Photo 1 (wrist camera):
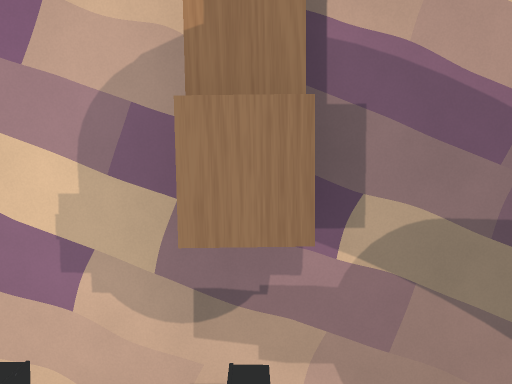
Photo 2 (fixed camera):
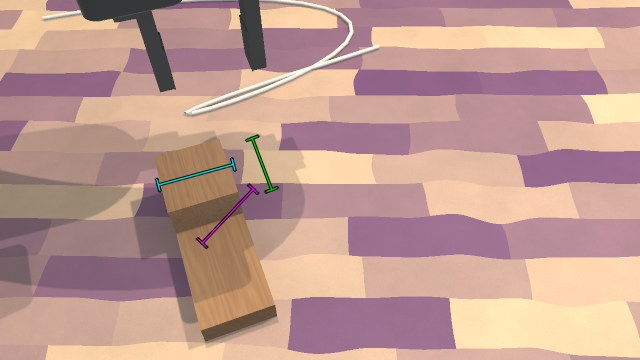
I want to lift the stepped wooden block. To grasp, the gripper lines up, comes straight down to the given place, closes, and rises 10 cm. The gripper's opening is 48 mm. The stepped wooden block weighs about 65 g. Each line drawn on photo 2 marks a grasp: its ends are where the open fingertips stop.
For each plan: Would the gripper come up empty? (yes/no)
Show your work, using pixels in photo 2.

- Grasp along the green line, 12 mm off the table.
Open fingertips: [252, 138] and [271, 189]
Way in: clear.
Between the pads: nothing. They close 13 mm to the side of it.
Answer: yes
